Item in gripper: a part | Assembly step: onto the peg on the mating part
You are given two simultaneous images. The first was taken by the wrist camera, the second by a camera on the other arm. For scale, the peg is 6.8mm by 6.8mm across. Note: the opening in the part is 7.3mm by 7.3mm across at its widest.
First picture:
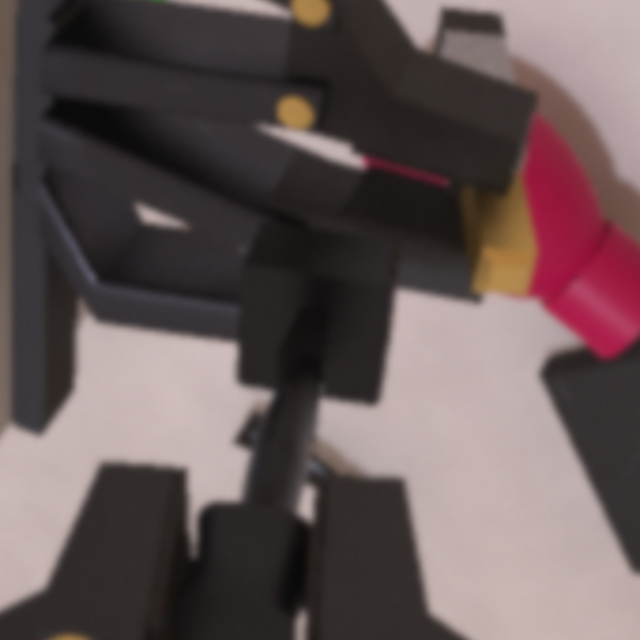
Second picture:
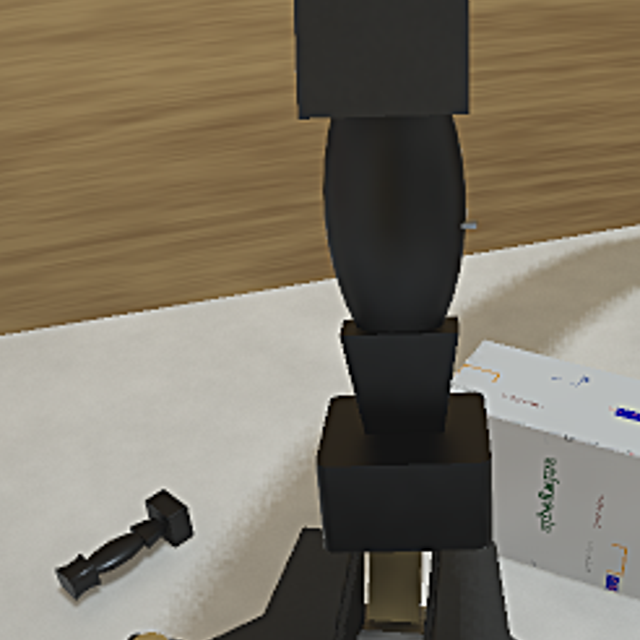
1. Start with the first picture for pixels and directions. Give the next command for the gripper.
Tilt the part's back end 7° right and 6° away from the camera, pivoting on its leading end. Twist it 3° clockwise, as seen from its back end. Move the part 21.8 mm right and 2.0 mm away from the camera. Then slide it straight on.

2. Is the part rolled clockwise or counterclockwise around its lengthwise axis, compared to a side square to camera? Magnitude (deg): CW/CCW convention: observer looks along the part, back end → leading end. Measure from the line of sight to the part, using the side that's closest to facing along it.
Counterclockwise, 8°

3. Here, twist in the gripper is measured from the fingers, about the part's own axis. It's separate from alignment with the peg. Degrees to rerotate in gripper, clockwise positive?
-3°

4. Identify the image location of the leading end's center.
(324, 290)

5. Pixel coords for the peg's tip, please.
(505, 279)

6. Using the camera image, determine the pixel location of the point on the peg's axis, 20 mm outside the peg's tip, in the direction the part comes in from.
(523, 390)

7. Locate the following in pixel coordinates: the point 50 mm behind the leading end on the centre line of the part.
(248, 581)

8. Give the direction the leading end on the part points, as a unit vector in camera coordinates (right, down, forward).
[0.11, -0.39, 0.92]

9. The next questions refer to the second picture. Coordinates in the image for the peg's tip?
(400, 460)

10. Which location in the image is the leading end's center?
(409, 510)

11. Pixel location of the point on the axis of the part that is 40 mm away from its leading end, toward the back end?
(392, 141)

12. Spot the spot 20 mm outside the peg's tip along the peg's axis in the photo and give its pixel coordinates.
(406, 309)

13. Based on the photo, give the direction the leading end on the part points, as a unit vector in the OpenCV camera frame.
[0.02, 0.97, 0.25]

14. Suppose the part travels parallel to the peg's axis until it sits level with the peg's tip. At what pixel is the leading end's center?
(409, 526)

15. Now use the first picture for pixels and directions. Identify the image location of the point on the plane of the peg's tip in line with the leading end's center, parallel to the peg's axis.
(324, 280)
